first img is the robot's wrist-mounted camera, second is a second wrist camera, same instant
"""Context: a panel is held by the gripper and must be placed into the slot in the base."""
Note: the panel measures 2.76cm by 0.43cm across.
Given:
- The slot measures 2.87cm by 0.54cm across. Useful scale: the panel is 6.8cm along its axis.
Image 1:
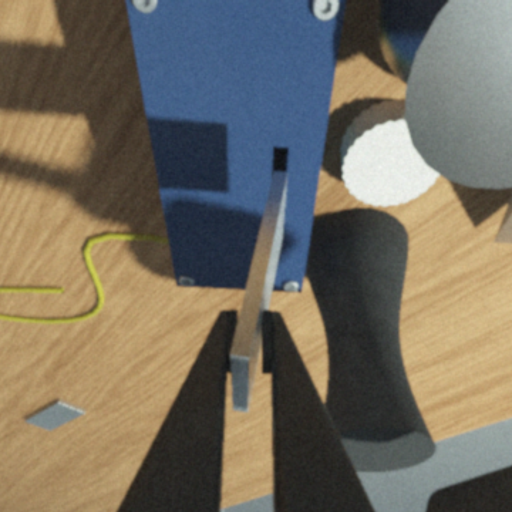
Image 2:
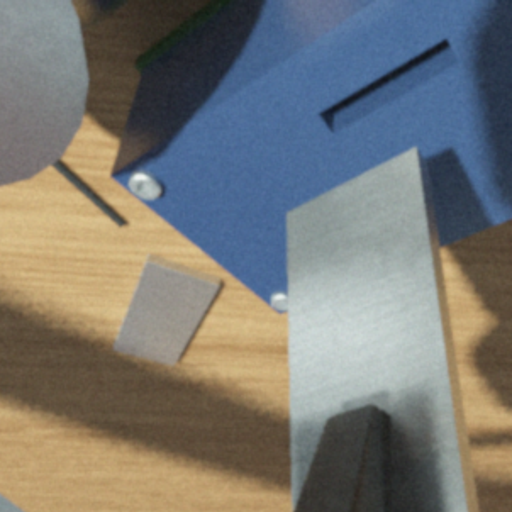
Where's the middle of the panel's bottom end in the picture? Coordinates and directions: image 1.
[278, 207]
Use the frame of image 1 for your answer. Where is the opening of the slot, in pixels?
[278, 181]
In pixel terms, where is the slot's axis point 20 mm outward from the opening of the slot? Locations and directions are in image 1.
[277, 218]
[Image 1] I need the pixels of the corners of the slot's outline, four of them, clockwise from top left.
[273, 146], [288, 147], [283, 212], [269, 211]
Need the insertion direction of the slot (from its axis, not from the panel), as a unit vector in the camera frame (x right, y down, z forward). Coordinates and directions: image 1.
[0.05, -0.81, 0.58]
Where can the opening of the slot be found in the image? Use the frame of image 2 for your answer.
[385, 89]
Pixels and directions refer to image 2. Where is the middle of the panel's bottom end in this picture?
[353, 188]
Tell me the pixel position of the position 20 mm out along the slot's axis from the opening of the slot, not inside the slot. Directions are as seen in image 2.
[388, 157]
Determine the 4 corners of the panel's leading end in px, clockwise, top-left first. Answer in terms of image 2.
[286, 211], [416, 145], [427, 162], [300, 224]
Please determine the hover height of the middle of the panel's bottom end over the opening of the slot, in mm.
23.3
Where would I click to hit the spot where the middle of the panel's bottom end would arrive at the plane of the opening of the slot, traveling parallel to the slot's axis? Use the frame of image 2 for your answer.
[354, 108]
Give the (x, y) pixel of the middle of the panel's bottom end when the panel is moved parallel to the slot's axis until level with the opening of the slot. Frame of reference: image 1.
[279, 164]
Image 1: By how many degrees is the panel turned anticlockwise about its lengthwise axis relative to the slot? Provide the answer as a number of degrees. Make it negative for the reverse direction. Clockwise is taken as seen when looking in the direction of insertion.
0.0
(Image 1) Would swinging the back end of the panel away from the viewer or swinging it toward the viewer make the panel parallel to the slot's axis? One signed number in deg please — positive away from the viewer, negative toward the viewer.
0.4
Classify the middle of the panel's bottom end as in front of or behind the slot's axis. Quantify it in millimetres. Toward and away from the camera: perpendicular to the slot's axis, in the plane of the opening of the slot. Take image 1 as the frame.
7.4 mm in front
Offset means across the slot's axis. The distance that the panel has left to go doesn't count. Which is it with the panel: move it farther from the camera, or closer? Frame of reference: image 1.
Move it farther from the camera, 7.4 mm.
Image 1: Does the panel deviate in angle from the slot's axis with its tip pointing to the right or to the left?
Right
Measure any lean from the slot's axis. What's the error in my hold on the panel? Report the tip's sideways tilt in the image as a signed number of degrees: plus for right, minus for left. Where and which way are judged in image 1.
6.8°
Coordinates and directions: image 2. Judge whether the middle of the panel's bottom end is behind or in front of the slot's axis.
Behind
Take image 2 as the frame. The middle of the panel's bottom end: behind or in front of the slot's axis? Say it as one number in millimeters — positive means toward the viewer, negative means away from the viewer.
-3.8
